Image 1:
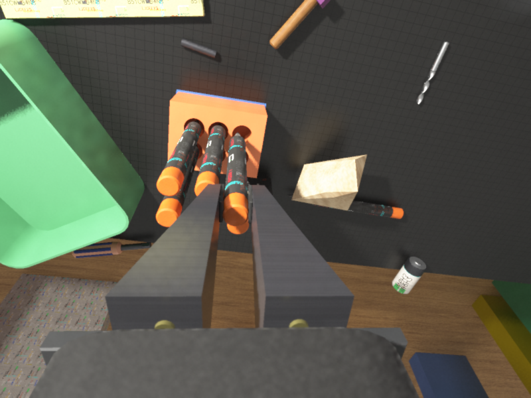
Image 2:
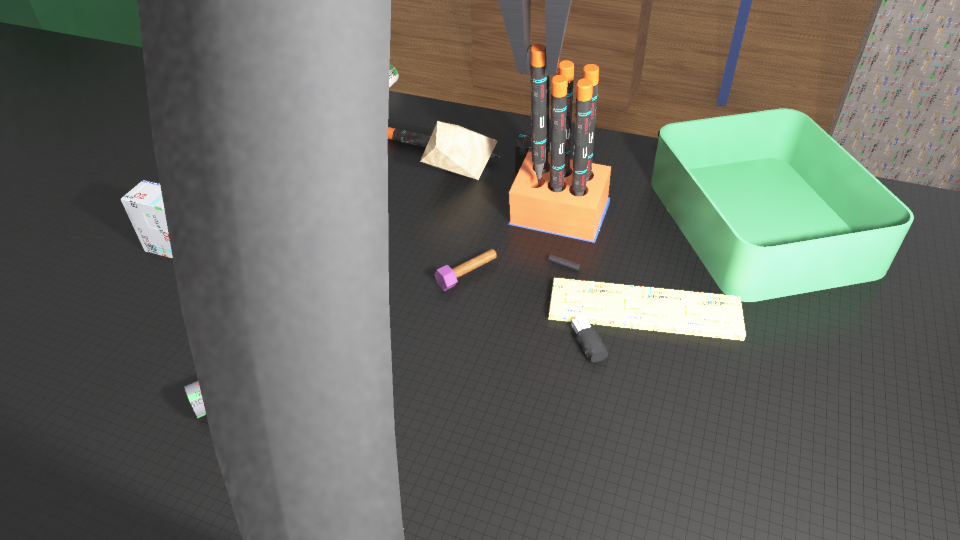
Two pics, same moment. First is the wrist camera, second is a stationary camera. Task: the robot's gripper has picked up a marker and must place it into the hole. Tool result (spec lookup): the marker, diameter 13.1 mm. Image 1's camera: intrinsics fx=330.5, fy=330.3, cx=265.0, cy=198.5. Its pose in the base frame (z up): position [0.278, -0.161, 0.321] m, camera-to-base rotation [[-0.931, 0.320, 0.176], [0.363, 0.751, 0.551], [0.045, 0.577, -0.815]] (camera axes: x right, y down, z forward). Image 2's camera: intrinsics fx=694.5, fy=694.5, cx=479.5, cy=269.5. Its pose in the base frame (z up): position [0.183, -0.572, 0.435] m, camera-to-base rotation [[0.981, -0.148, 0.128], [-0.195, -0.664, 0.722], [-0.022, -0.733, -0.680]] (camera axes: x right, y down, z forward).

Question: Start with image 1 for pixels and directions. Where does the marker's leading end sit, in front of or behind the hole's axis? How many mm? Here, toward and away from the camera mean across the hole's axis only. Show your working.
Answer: Image 1: leading end at (237, 132), hole at (241, 135)
Image 2: leading end at (539, 183), hole at (535, 181)
Let g be the gap along the axis, d the offset away from image 1's camera, and s the offset to the right in image 1
s ≈ -3.8 mm
In image 1 it looks -2.1 mm out along the axis: 0.29 g + 0.96 d + 0.02 s = -2.1
In image 2 it looks -1.7 mm out along the axis: 0.73 g + 0.67 d + 0.12 s = -1.7
Solving: g = 0.3 mm, d = -2.2 mm
Answer: 2.2 mm in front
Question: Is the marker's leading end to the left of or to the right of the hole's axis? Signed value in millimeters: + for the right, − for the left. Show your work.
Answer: Leading end at (237, 132), hole at (241, 135)
Gap along the axis ≈ 0.1 mm
Pushed straight in, it lands at (237, 132)
Its miss has a component of 4.2 px to the left
Scale that way ≈ 1.12 px/mm
Offset = 4.2 / 1.12 = 3.8 mm
Answer: -3.8
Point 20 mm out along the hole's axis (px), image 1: (242, 142)
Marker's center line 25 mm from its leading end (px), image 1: (237, 141)
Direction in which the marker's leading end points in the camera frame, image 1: [-0.07, -0.47, 0.88]
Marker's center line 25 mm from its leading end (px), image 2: (538, 163)
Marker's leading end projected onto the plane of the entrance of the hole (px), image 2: (539, 183)
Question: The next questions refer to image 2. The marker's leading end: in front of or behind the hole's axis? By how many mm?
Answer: 2.7 mm in front
